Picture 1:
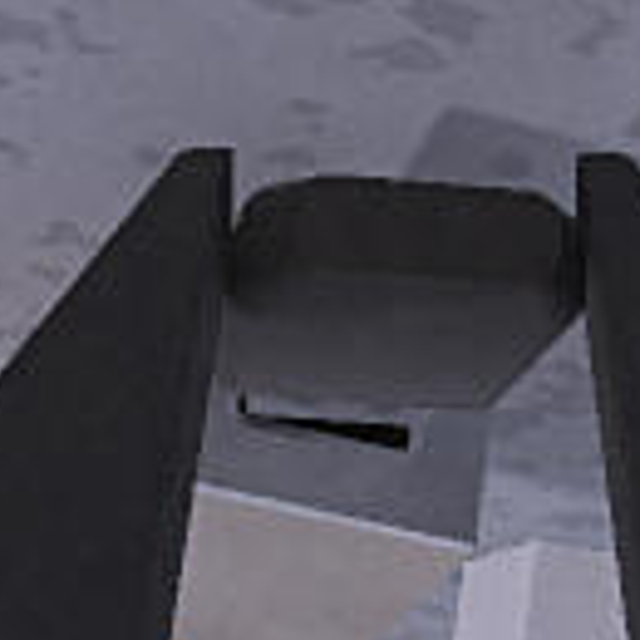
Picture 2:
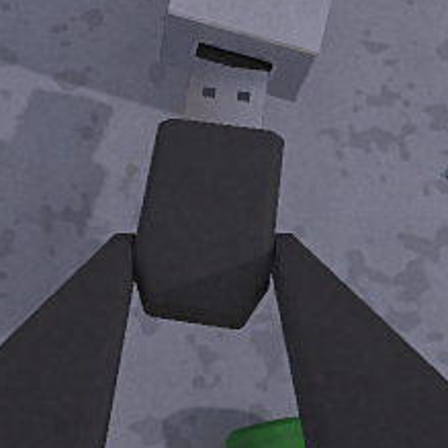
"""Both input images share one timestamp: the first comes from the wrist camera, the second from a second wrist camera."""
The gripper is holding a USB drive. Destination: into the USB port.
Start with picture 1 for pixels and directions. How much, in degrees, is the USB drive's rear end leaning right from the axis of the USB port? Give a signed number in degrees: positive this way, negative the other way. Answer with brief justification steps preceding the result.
Tip at [337, 388]
30 mm back along its center line: [399, 281]
If it were straight, that would be at [462, 220]
The difference has a component of 61.6 px left
At about 17.3 px/mm, that's 61.6 / 17.3 = 3.6 mm
Its rear end leans asin(3.6 / 30) = 7° that way, so its tip points right
Answer: -7
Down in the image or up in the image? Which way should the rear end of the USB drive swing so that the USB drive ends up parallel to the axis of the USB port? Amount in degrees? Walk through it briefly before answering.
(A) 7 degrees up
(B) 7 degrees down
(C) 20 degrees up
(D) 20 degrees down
Tip at [337, 388]
30 mm back along its center line: [399, 281]
If it were straight, that would be at [462, 220]
The difference has a component of 64.2 px down in the image
At about 16.58 px/mm, that's 64.2 / 16.58 = 3.9 mm
Its rear end leans asin(3.9 / 30) = 7° that way, so its tip points up in the image
Answer: A
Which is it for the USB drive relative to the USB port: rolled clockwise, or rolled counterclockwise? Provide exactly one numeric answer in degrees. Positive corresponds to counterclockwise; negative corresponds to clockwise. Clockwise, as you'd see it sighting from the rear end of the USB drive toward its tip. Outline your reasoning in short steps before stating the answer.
Across its tip, its midline runs from [248, 381] to [424, 394]
Matched to the USB port, that would run from [250, 370] to [423, 405]
So it's rolled about 8° counterclockwise
Answer: 8
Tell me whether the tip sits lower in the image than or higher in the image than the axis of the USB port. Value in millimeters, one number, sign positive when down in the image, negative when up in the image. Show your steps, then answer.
Tip at [337, 388], USB port at [328, 401]
Gap along the axis ≈ 2.9 mm
Pushed straight in, it lands at [327, 401]
Its miss has a component of 0.1 px up in the image
Scale that way ≈ 13.88 px/mm
Offset = 0.1 / 13.88 = 0.0 mm
Answer: 0.0
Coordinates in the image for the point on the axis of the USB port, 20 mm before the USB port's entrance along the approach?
[403, 299]
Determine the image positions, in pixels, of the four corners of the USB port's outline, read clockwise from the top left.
[248, 349], [417, 389], [407, 453], [236, 413]
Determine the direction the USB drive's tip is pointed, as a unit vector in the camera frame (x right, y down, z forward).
[-0.13, 0.31, 0.94]
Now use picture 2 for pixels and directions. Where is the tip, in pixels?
[229, 74]
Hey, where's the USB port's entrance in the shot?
[233, 59]
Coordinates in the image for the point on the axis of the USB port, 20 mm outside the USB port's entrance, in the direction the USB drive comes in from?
[202, 170]
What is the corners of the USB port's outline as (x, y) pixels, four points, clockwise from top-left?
[198, 41], [273, 63], [268, 77], [195, 56]
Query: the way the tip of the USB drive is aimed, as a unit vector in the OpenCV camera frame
[0.17, -0.79, 0.59]
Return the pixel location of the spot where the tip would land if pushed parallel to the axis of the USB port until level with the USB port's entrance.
[234, 59]
